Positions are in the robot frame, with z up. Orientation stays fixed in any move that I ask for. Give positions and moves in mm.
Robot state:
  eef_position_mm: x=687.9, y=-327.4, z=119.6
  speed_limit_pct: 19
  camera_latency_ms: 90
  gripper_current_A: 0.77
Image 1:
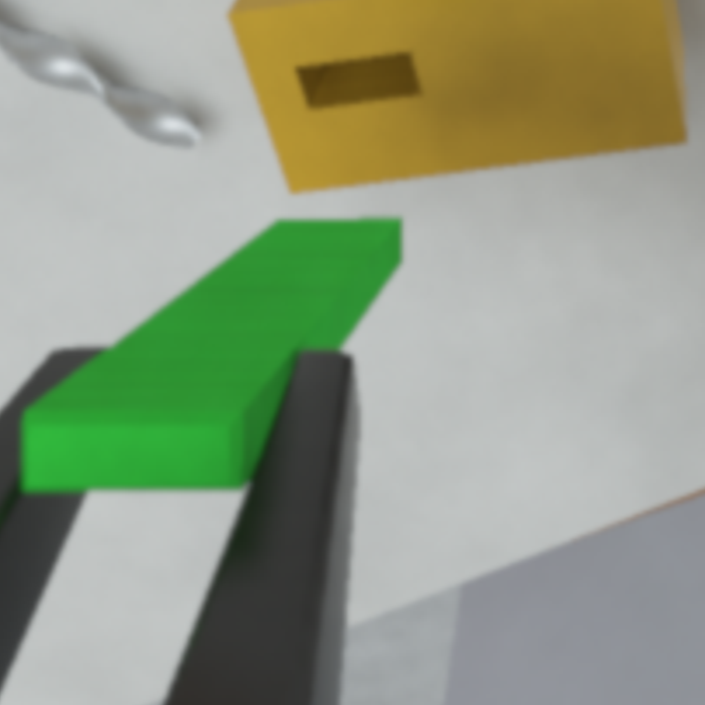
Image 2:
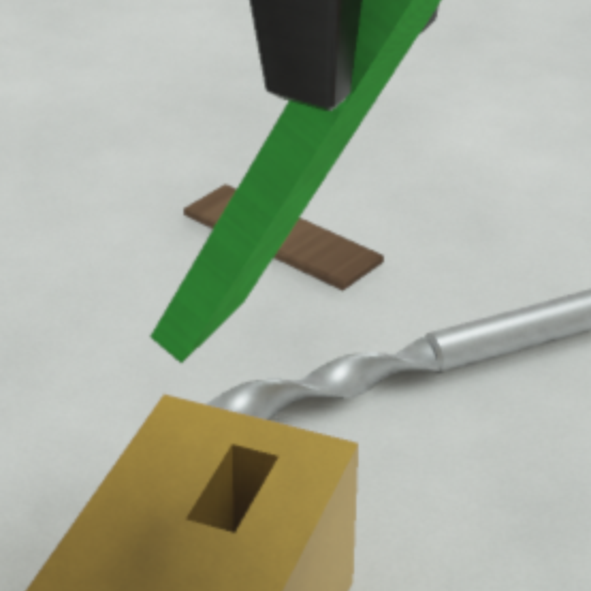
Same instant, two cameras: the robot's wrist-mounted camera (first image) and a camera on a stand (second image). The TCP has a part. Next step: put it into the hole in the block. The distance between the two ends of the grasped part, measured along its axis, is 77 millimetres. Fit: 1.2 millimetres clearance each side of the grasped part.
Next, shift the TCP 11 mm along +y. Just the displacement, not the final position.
x=0.0, y=11.0, z=0.0
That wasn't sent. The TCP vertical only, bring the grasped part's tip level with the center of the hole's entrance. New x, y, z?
x=687.9, y=-327.4, z=83.8
